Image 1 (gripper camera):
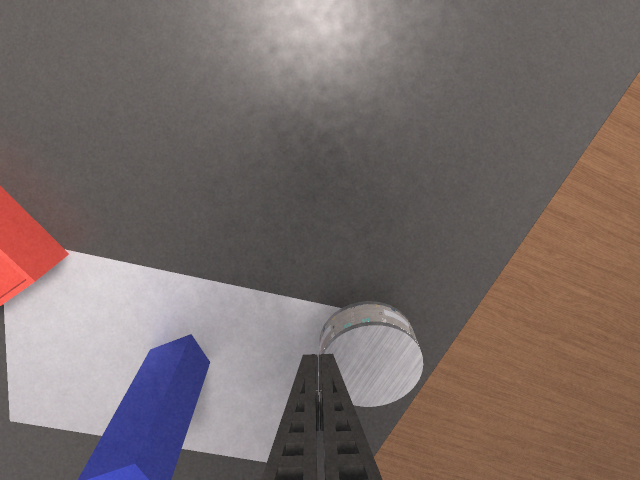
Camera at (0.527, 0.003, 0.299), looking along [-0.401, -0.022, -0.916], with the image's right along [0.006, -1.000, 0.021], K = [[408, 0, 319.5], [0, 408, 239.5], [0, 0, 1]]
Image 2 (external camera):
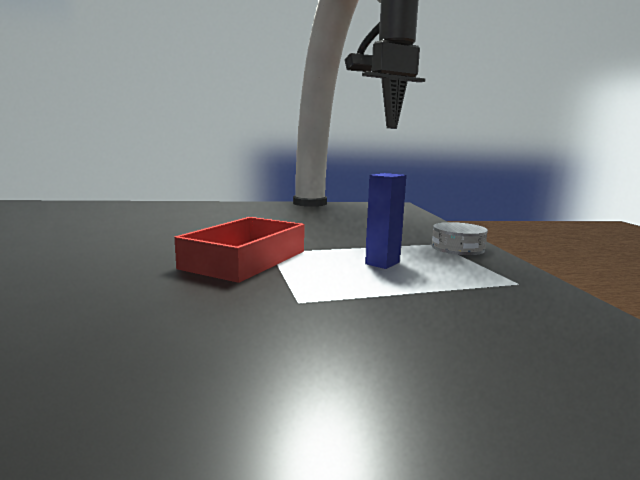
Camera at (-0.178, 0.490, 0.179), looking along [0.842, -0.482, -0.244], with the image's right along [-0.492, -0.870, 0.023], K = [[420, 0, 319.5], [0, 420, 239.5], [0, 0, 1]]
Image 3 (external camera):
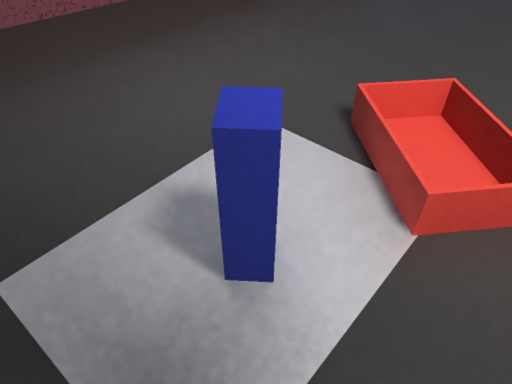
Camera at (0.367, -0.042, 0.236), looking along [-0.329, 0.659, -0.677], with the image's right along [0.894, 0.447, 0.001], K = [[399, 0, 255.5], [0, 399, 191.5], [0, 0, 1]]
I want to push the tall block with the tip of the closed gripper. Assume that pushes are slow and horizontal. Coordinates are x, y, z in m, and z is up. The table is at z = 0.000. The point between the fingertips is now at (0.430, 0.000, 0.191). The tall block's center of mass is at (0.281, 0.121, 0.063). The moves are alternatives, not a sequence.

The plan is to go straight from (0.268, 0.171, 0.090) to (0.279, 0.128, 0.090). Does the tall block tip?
Yes

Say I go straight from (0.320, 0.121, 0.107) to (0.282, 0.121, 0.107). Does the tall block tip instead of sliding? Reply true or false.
true
